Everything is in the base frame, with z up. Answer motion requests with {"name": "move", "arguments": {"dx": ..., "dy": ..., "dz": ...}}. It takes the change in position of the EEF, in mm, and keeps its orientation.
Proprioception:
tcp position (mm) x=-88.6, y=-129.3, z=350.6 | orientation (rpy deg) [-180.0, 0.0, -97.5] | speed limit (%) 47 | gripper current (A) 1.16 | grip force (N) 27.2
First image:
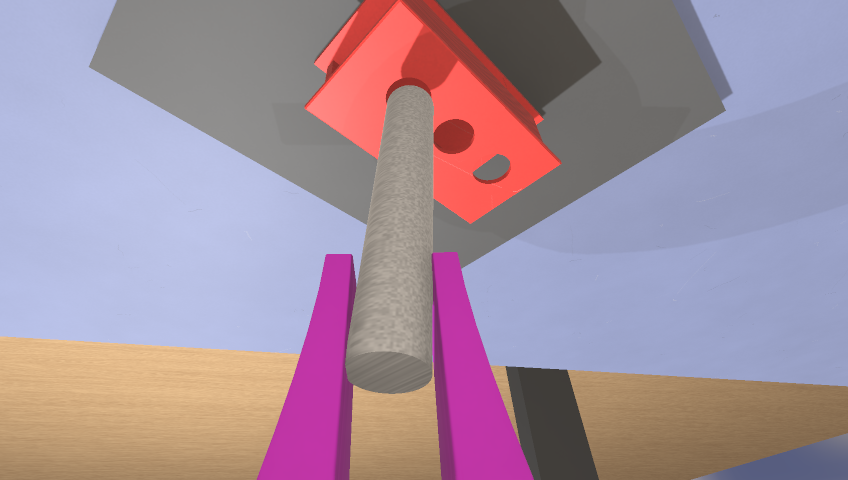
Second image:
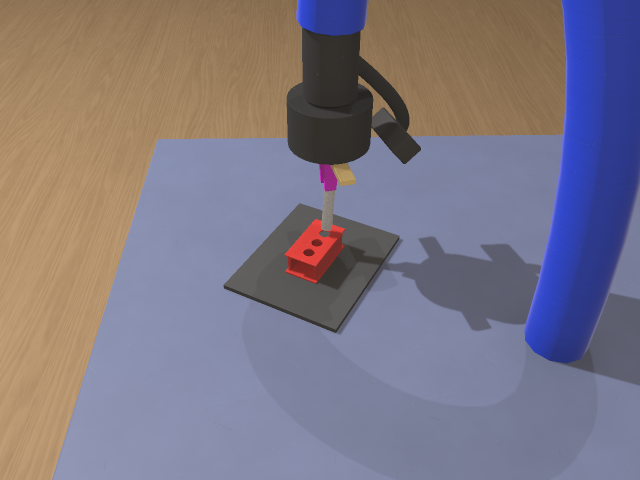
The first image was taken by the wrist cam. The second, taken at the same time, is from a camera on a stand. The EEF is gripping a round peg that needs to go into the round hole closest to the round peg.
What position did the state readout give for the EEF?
x=-88.6, y=-129.3, z=350.6
